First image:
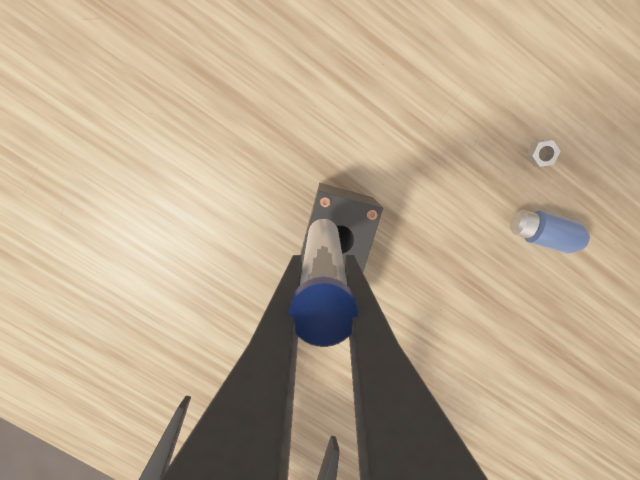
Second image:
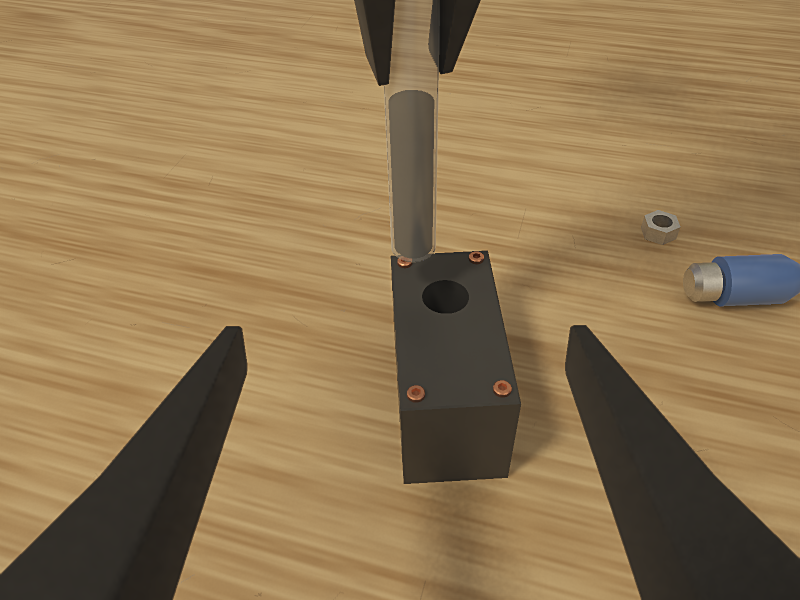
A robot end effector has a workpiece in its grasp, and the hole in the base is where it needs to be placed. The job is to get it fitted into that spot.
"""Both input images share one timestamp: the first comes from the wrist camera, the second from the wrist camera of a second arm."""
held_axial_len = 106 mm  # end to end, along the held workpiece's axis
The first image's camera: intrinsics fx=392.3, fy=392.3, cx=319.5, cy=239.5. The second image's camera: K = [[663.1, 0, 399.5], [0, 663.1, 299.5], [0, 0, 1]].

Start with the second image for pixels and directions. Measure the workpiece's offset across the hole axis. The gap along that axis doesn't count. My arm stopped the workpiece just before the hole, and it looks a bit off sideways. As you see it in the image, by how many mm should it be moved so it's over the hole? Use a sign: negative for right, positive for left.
-12 mm

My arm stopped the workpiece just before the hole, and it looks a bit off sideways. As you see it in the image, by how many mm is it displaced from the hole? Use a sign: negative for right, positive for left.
+12 mm

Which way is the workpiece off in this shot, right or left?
It's off to the left.

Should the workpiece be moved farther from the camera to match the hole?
No

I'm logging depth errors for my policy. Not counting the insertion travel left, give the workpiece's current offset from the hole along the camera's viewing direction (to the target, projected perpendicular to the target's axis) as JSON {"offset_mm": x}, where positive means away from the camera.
{"offset_mm": 5}

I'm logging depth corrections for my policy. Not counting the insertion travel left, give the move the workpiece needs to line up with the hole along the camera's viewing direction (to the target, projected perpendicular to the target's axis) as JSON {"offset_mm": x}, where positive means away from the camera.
{"offset_mm": -5}
